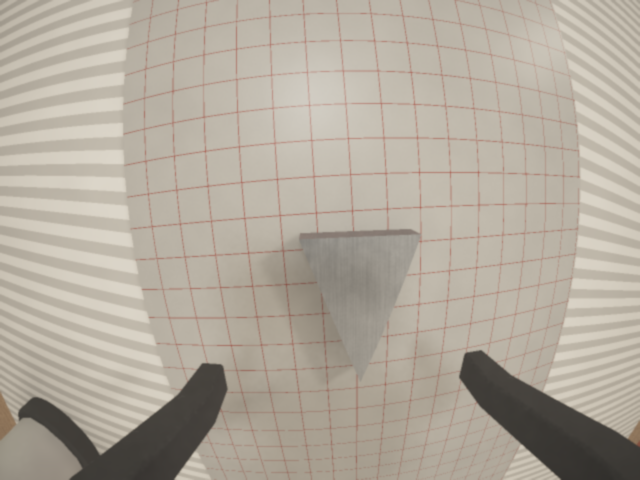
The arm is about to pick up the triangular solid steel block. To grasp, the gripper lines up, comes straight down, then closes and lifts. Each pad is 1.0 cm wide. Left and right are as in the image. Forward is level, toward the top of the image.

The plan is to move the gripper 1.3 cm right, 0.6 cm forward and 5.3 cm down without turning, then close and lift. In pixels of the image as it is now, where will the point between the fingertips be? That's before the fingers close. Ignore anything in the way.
[362, 295]

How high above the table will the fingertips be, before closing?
0.4 cm

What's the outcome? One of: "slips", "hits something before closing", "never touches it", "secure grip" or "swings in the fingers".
secure grip
